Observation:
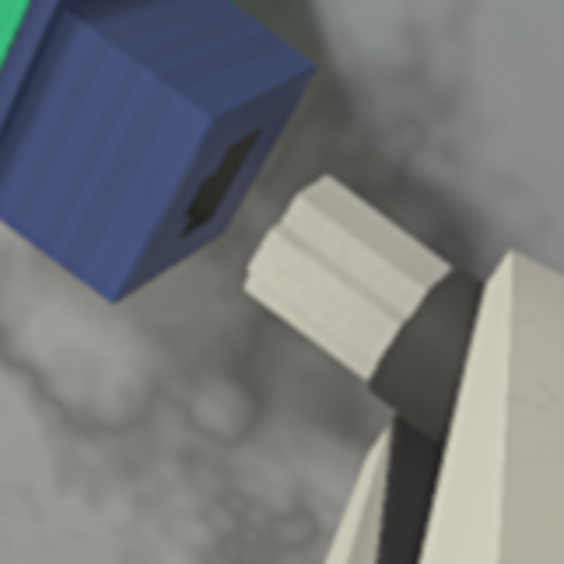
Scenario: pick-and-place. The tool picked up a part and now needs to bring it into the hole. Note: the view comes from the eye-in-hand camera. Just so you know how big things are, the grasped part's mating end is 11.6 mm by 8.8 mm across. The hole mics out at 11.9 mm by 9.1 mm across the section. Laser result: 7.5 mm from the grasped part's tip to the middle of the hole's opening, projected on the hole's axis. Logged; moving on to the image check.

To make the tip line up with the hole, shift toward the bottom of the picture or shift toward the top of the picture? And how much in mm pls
0 mm
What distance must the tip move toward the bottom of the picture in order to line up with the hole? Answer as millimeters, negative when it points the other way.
0
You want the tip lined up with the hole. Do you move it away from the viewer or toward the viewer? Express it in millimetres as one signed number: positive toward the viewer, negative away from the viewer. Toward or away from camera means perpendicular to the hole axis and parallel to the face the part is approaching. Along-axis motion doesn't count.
0
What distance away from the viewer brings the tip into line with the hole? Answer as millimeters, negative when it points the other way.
0
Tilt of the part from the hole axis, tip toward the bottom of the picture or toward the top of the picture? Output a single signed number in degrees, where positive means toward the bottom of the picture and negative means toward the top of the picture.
0.0
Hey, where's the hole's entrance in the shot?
(220, 184)
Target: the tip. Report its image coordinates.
(284, 230)
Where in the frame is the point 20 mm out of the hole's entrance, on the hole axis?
(389, 309)
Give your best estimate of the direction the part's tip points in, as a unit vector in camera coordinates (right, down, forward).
[-0.80, -0.60, 0.00]
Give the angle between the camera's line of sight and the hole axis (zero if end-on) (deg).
76.3
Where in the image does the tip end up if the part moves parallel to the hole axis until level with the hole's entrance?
(220, 183)
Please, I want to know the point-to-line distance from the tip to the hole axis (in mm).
0
